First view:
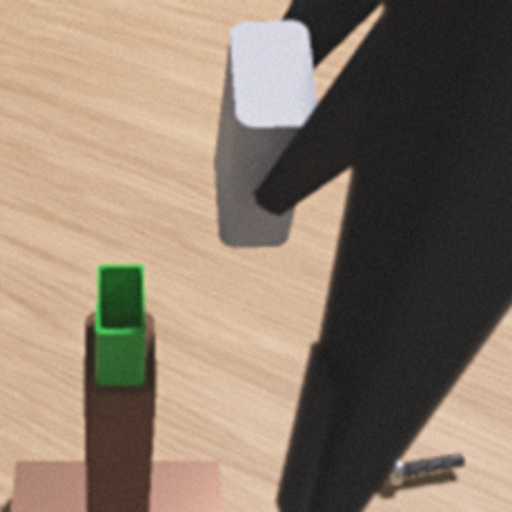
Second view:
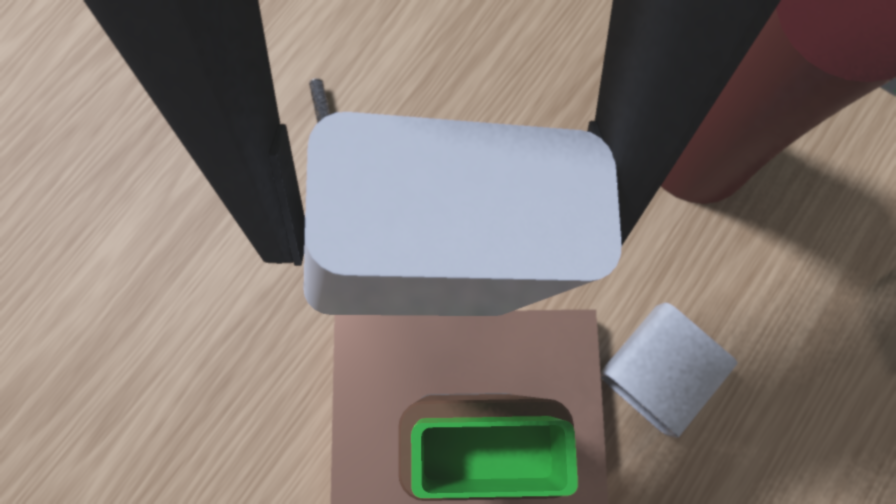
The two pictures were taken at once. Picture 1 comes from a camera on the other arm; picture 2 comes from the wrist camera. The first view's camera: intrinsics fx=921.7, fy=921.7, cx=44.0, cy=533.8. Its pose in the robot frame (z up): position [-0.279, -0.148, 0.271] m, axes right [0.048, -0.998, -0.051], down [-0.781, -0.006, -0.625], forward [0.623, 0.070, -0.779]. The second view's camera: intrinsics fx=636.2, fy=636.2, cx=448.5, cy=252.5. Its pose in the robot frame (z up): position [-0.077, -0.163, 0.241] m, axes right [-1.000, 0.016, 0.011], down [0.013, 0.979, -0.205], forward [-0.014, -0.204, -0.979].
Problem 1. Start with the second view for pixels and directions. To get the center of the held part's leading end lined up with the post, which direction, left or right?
right
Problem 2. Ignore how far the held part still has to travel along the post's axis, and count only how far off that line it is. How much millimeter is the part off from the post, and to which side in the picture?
13 mm to the left
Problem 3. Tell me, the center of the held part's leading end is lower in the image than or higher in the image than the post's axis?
higher
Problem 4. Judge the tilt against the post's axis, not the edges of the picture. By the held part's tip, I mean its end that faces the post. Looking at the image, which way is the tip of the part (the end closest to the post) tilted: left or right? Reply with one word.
left
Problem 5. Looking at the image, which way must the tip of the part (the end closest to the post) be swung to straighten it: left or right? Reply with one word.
right
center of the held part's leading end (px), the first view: [250, 197]
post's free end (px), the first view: [120, 297]
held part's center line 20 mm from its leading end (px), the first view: [262, 128]
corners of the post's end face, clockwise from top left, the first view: [97, 263], [144, 263], [146, 333], [95, 333]
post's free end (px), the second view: [493, 458]
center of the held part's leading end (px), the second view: [413, 261]
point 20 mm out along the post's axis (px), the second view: [505, 474]
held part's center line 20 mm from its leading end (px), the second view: [441, 230]
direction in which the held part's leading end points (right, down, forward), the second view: [-0.22, 0.20, 0.95]
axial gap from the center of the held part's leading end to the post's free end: 19 mm
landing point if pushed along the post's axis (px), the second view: [418, 281]
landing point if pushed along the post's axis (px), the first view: [241, 264]
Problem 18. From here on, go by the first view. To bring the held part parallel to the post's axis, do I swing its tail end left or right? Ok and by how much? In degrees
1 degree left
